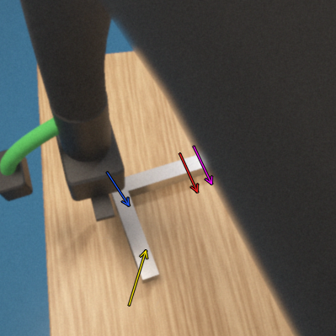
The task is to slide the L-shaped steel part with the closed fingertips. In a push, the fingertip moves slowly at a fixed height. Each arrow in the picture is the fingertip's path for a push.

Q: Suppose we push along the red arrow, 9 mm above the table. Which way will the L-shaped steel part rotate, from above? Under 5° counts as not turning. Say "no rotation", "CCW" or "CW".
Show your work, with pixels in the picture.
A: The push goes from (179, 153) to (197, 191).
In the picture, it goes mostly down.
The center of mass is at (155, 198).
The push's line passes right of the center of mass.
Pushing down, right of the center of mass, turns it clockwise.
Answer: CW
